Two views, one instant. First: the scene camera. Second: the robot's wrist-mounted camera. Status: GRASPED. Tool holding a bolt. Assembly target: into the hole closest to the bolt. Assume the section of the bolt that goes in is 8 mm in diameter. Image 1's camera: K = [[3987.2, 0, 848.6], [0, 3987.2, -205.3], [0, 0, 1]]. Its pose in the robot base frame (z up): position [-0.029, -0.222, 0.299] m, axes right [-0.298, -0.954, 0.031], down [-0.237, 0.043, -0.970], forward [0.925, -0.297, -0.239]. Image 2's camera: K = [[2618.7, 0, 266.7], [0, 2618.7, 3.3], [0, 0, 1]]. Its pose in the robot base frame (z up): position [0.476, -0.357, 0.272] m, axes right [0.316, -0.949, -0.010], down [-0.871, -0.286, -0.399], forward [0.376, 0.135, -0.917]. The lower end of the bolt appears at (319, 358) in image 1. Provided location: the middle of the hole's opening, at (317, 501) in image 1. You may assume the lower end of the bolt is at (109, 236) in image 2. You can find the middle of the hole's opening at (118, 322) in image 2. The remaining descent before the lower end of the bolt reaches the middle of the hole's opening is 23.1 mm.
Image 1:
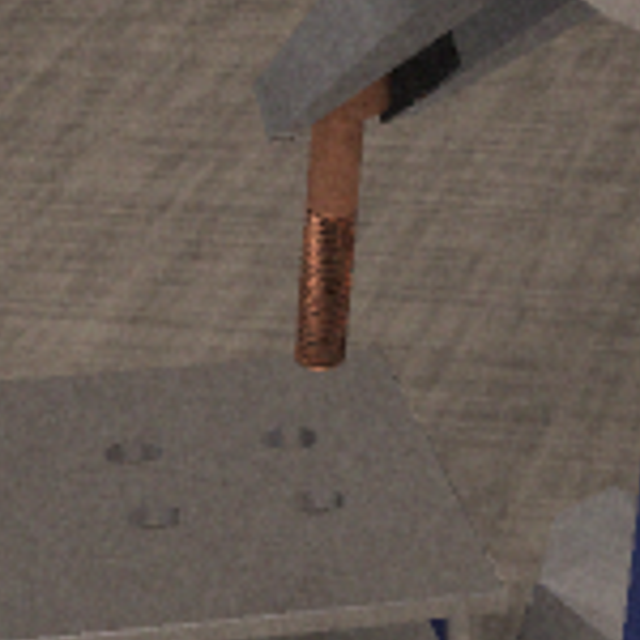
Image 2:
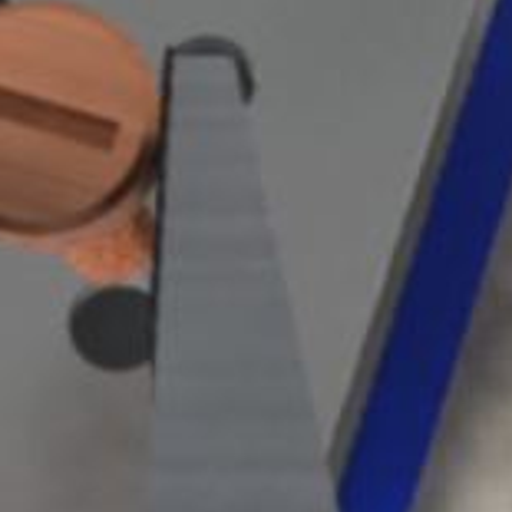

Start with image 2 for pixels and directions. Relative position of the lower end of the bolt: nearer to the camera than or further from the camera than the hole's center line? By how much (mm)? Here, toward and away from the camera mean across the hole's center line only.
Further, 0.3 mm

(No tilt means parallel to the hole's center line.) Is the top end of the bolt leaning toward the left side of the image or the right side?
Left side

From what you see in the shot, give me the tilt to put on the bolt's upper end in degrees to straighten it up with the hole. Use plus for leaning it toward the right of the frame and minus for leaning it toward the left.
3°

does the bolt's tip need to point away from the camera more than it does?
no

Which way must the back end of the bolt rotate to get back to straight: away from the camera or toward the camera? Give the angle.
Away from the camera, 10°

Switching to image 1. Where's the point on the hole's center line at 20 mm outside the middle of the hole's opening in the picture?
(317, 379)

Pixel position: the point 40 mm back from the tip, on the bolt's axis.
(337, 125)

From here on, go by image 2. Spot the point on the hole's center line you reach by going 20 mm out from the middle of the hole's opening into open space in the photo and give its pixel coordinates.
(103, 253)

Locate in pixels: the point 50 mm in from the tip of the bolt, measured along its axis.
(41, 120)

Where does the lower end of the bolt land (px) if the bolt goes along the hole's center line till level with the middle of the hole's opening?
(126, 318)

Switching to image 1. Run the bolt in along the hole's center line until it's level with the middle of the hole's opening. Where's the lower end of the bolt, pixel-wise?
(319, 499)

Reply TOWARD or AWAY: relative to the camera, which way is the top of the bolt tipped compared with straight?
TOWARD

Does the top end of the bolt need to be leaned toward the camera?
No

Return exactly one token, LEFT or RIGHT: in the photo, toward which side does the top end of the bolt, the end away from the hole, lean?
RIGHT

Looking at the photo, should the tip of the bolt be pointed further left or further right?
It should be pointed further right.
